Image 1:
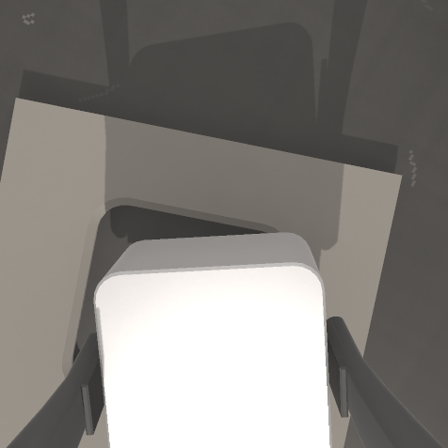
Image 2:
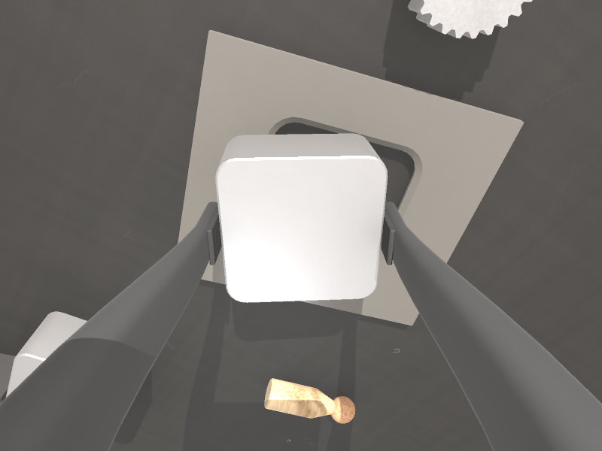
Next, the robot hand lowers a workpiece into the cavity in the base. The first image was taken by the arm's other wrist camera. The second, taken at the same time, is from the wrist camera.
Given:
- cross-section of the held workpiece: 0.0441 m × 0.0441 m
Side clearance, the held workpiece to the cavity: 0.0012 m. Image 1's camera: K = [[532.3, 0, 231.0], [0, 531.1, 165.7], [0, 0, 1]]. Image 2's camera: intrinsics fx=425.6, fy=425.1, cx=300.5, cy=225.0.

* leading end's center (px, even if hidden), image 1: (220, 326)
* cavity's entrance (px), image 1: (177, 312)
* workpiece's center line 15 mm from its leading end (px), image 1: (216, 356)
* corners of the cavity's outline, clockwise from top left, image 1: (101, 200), (290, 237), (252, 420), (65, 386)
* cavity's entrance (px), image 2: (329, 203)
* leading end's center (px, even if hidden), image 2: (298, 201)
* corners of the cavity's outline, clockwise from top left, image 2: (278, 118), (423, 157), (371, 272), (247, 243)
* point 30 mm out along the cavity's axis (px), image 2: (334, 254)
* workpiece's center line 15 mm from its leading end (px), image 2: (300, 222)
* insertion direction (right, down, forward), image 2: [0.02, -0.51, 0.86]
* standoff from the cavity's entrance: 4 mm
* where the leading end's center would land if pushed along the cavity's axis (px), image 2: (298, 195)
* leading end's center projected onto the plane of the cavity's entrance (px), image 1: (220, 320)

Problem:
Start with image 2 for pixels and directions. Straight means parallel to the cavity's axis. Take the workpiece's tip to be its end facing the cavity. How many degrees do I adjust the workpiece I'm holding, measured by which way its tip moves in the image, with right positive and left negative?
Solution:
4.2°

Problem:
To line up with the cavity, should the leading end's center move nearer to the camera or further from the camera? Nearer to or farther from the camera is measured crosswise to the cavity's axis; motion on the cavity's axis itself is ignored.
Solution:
further

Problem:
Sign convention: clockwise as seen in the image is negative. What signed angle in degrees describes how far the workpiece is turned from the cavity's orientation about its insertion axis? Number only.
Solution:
15.2

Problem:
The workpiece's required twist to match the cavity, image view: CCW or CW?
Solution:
CW

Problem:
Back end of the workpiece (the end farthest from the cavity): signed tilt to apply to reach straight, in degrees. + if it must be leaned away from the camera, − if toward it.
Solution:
4.1°
